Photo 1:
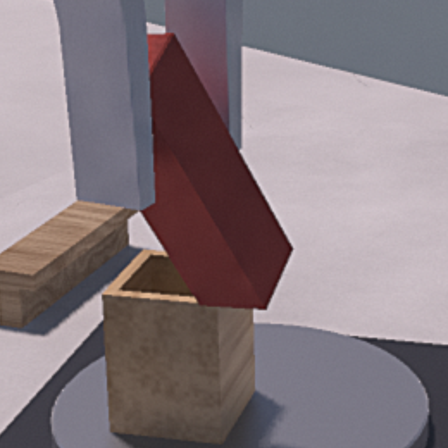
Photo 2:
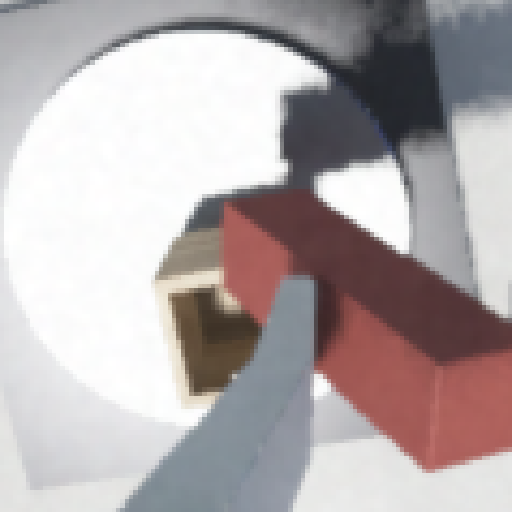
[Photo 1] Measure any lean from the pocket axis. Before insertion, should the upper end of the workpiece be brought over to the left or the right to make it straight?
right
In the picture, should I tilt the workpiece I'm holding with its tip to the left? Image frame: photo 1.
Yes
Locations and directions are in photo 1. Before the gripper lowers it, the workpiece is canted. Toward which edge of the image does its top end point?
Left
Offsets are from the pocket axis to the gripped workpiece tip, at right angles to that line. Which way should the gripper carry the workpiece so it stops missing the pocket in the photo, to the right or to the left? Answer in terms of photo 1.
It should carry it to the left.
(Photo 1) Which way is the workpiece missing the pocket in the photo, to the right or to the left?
It's missing it to the right.
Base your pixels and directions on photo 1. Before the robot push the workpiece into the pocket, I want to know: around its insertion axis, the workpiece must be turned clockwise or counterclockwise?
Counterclockwise
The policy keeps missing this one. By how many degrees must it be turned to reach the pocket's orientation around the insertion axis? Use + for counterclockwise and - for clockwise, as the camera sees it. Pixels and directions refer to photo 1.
12°
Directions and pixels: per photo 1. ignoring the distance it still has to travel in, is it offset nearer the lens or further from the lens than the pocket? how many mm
nearer the lens, 13 mm
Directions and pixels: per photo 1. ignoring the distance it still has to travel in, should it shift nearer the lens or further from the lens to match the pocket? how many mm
further from the lens, 13 mm
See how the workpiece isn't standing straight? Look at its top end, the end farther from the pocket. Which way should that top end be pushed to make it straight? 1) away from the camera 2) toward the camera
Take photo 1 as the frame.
1
